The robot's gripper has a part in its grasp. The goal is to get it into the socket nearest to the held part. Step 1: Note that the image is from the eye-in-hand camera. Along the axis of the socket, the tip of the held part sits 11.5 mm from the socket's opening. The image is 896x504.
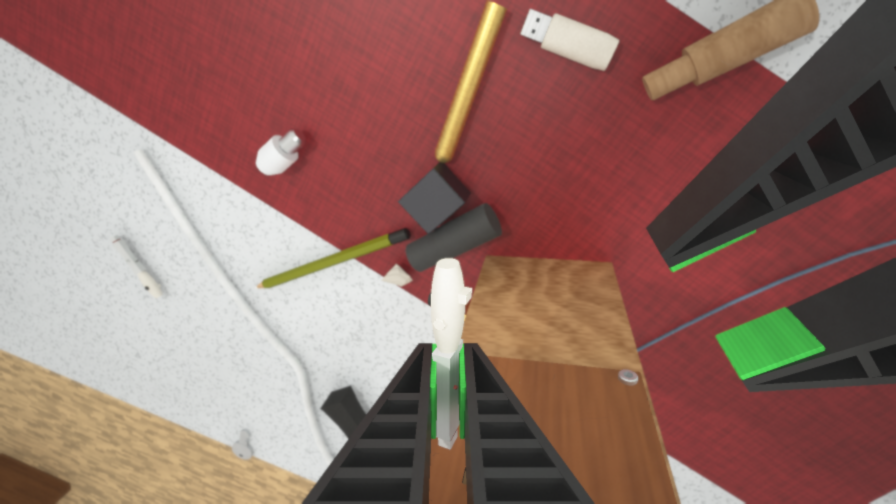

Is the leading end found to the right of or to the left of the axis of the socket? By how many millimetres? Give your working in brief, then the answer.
Leading end at (447, 440), socket at (471, 476)
Gap along the axis ≈ 11.5 mm
Pushed straight in, it lands at (449, 469)
Its miss has a component of 21.8 px left
Scale that way ≈ 3.4 px/mm
Offset = 21.8 / 3.4 = 6.4 mm
=> 6.4 mm left
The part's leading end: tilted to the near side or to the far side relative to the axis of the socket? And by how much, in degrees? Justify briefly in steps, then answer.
If it were straight, the part would be seen about 43° from end-on
It's seen about 42° from end-on
Its rear end leans 43 - 42 = 1° to the near side, so its leading end points to the far side
=> 1° to the far side
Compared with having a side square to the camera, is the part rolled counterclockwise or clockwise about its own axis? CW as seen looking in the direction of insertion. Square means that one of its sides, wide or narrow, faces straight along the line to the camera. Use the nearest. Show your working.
Across its leading end, its midline runs from (441, 438) to (454, 443)
Square to the camera, that would run from (441, 440) to (454, 440)
So it's rolled about 24° clockwise
=> clockwise
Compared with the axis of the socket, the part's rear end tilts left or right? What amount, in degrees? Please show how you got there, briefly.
Leading end at (447, 440)
50 mm back along its center line: (447, 287)
If it were straight, that would be at (440, 287)
The difference has a component of 7.5 px right
At about 4.17 px/mm, that's 7.5 / 4.17 = 1.8 mm
Its rear end leans asin(1.8 / 50) = 2° that way, so its leading end points left
=> 2° right
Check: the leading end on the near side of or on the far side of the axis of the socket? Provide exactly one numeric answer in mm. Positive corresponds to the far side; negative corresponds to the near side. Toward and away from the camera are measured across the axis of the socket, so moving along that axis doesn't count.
+2.5
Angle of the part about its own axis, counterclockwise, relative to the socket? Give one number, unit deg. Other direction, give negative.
-11
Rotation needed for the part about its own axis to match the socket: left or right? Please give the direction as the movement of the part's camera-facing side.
right
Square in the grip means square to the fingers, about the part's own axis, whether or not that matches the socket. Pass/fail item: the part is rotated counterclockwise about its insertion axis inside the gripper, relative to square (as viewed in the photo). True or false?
False
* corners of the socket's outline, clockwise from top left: (465, 466), (480, 468), (477, 486), (461, 483)
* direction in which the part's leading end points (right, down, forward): [0.00, 0.91, 0.41]
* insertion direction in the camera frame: [0.04, 0.91, 0.40]
